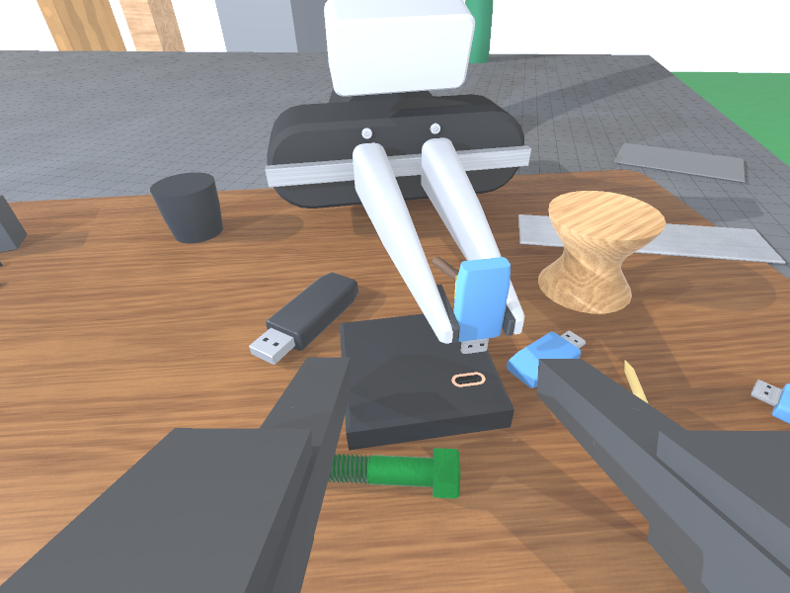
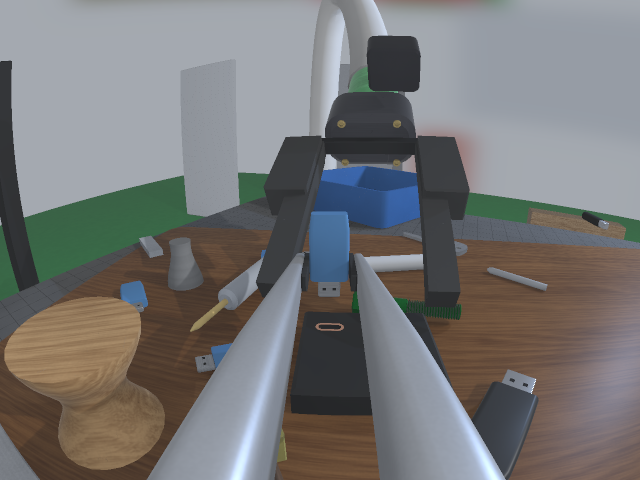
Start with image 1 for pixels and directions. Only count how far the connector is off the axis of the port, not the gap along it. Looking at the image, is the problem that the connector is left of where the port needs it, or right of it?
It's right of it.

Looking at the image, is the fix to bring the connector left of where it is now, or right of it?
The fix is to bring it left.

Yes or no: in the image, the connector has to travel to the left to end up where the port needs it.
Yes
